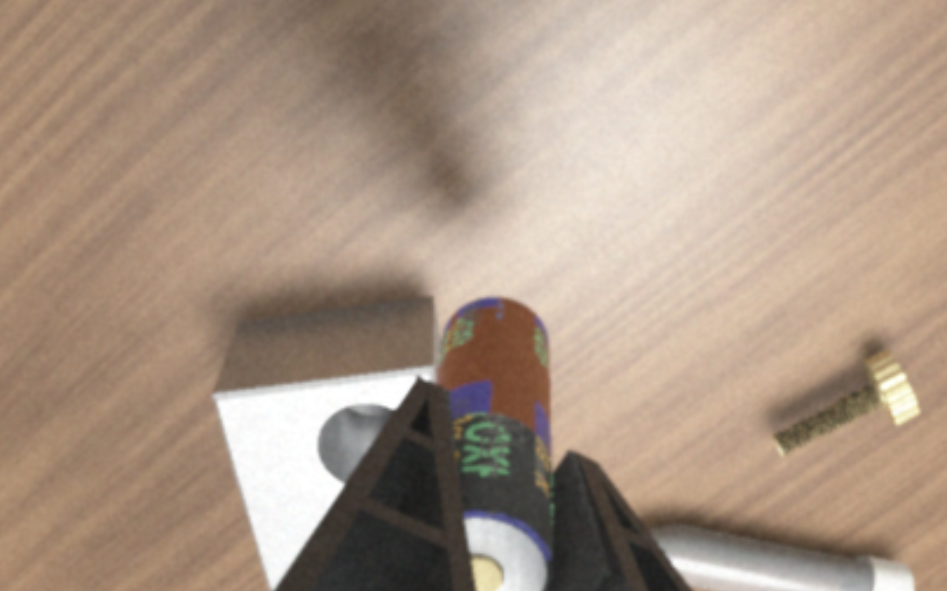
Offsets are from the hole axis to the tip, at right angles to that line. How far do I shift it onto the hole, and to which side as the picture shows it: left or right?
25.9 mm to the left
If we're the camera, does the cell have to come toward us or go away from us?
away from us
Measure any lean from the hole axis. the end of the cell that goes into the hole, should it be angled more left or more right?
left
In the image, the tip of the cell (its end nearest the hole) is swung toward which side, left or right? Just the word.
right
